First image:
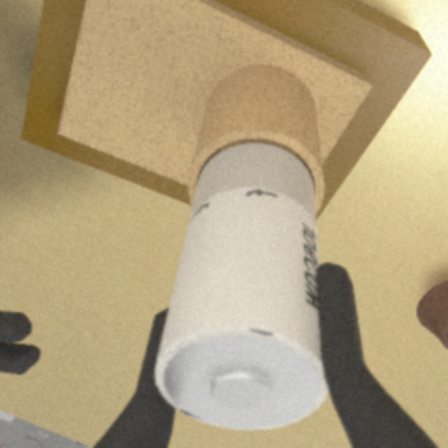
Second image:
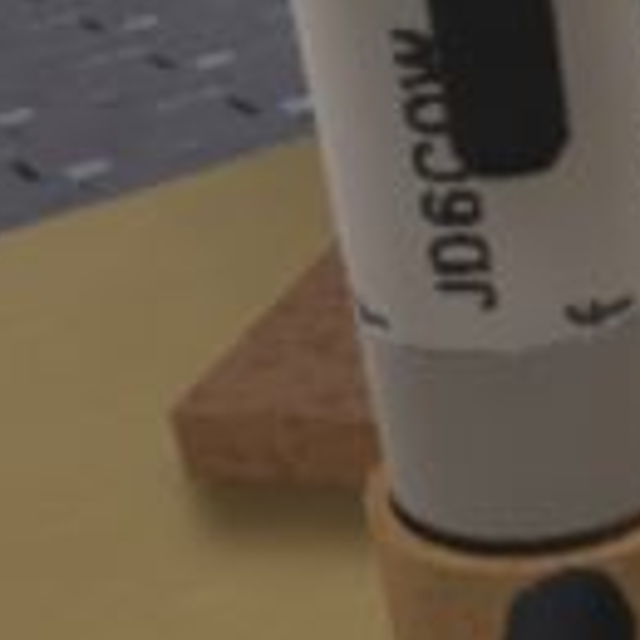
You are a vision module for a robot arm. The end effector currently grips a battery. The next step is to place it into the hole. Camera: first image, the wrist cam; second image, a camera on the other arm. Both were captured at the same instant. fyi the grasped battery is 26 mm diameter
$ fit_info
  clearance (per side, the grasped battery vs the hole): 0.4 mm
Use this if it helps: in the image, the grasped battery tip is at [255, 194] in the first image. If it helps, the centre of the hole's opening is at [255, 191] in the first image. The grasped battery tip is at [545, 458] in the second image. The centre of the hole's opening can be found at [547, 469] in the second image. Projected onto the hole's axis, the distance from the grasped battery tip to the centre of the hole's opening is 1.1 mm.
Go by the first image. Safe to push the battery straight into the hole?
Yes. It's lined up and straight, so slide it straight in.
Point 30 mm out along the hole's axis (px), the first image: [248, 286]
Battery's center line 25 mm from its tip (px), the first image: [249, 271]
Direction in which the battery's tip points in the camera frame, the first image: [0.07, -0.66, 0.75]
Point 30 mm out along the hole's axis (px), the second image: [494, 128]
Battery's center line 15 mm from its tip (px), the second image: [520, 294]
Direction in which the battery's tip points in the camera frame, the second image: [0.11, 0.87, 0.48]
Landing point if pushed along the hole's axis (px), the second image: [547, 469]
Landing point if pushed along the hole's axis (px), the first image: [255, 191]
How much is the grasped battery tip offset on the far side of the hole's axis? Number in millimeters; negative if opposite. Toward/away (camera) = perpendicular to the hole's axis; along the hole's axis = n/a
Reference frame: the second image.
0.0
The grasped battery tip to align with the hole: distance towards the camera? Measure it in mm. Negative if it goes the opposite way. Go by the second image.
0.0
